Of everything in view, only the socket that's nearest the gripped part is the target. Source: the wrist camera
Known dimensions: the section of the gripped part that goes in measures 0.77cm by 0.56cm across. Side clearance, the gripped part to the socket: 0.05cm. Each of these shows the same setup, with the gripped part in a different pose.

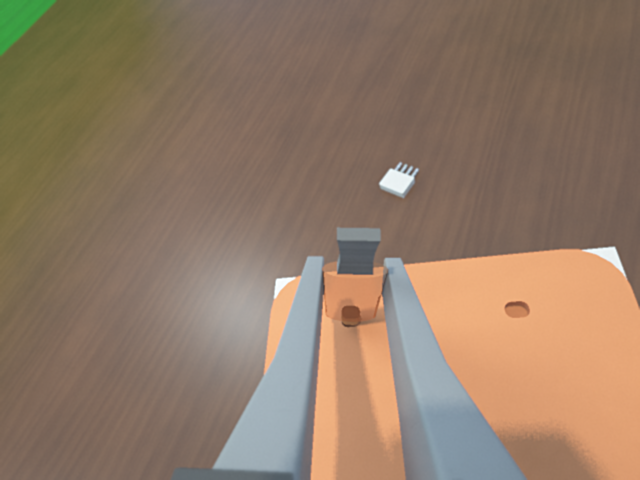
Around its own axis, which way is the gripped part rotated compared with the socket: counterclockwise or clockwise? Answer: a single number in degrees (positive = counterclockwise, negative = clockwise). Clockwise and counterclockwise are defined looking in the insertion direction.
0
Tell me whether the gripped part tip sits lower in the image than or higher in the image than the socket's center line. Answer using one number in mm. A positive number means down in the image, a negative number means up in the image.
-0.1
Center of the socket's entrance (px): x=351, y=319
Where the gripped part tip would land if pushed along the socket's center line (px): x=350, y=319

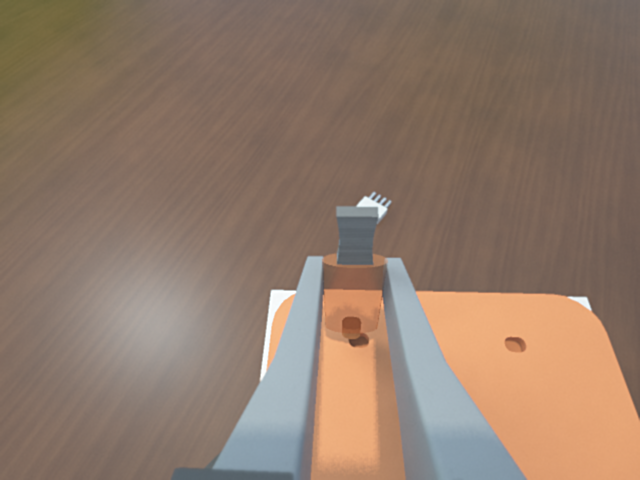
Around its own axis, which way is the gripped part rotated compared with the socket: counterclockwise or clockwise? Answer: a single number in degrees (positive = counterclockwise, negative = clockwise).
0
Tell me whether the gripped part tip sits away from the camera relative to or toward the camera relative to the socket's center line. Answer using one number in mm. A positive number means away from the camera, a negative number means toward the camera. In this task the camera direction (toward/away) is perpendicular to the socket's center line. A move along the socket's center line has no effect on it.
0.5
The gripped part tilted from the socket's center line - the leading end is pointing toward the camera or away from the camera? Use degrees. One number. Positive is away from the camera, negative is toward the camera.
-7
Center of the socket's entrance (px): x=358, y=340
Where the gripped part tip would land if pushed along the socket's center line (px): x=350, y=337
